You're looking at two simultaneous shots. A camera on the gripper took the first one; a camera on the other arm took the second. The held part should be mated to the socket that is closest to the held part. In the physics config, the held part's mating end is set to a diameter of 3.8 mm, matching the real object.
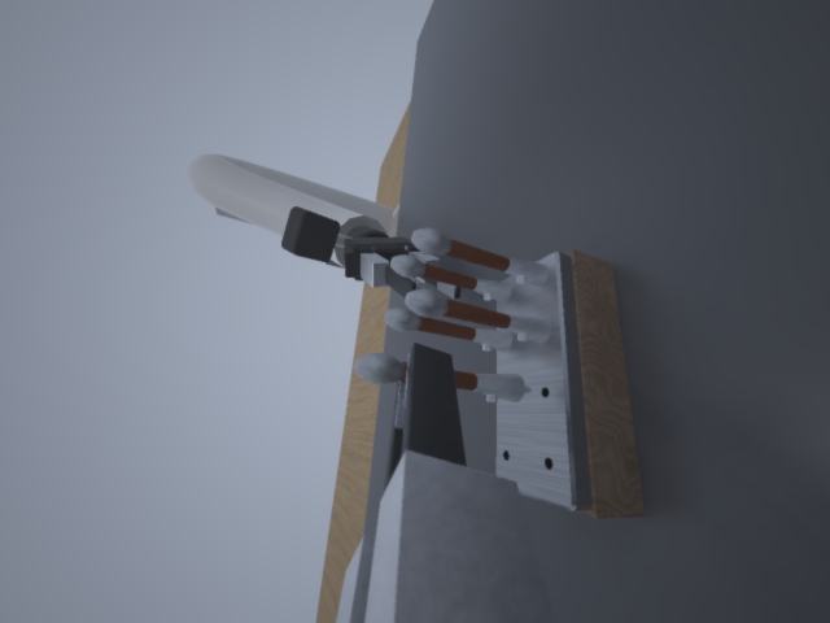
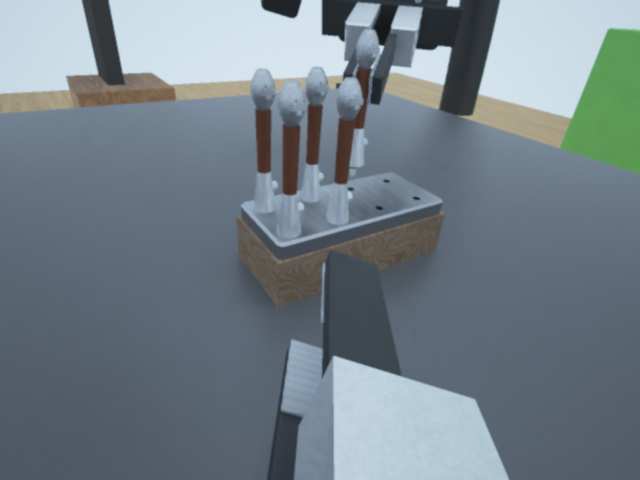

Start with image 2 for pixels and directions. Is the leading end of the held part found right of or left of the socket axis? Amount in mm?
0 mm
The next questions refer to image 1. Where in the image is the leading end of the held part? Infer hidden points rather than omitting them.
(530, 390)
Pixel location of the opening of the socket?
(545, 392)
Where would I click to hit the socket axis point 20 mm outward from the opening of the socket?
(506, 386)
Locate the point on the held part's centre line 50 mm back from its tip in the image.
(419, 374)
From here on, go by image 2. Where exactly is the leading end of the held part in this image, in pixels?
(352, 175)
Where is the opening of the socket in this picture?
(350, 188)
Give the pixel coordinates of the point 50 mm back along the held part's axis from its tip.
(363, 82)
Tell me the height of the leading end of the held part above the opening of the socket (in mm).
8 mm
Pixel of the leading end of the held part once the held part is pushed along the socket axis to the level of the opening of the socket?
(350, 188)
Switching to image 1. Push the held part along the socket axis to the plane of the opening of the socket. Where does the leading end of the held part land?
(545, 392)
